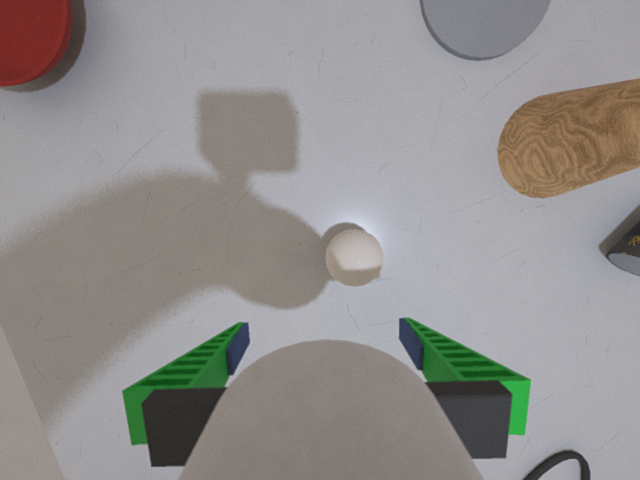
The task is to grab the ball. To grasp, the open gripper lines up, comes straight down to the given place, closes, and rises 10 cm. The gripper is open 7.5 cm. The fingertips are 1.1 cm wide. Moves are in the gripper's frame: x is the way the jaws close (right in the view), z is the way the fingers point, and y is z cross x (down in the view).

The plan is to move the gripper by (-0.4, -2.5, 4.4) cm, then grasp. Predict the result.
A finger hits the ball on the way in.

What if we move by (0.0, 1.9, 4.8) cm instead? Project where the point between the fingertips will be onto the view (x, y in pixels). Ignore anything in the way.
(323, 319)

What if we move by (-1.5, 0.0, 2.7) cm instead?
(299, 307)
